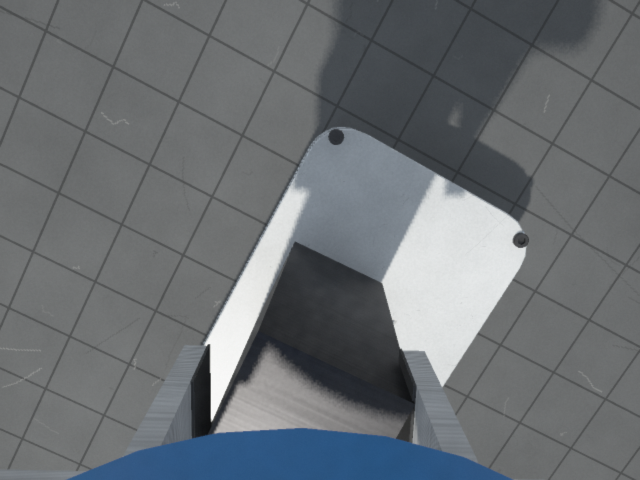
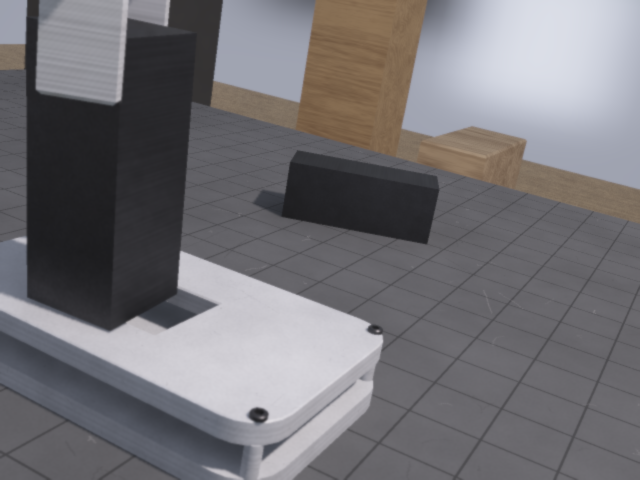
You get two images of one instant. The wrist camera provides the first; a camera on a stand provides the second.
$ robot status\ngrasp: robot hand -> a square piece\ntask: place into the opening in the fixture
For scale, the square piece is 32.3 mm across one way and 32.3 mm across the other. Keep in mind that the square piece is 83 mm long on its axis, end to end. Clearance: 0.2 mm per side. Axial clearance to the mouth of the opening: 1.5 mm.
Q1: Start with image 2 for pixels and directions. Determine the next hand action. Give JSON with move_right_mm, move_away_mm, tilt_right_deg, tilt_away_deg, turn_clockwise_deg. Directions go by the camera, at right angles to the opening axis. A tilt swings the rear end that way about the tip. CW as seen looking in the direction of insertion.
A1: {"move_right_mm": 13.8, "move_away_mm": 1.6, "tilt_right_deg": 2, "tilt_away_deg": 2, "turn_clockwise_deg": 3}
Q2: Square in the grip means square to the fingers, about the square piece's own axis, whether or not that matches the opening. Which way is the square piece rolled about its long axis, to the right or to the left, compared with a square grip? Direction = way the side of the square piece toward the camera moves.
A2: left
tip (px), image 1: [317, 304]
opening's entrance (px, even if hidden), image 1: [330, 338]
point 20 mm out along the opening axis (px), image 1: [332, 364]
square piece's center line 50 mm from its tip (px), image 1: [309, 365]
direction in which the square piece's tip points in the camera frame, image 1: [0.04, -0.20, 0.98]
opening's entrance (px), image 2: [148, 301]
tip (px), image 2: [104, 295]
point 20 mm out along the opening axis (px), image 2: [154, 243]
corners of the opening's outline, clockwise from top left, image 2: [73, 298], [143, 272], [219, 303], [154, 334]
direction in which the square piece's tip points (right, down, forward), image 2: [-0.14, 0.92, 0.37]
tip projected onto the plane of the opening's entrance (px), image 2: [104, 300]
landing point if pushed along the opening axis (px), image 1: [317, 302]
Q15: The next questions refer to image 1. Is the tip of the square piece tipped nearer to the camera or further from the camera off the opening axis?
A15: further
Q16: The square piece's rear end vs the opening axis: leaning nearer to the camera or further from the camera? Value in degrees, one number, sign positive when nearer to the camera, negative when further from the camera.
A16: 2
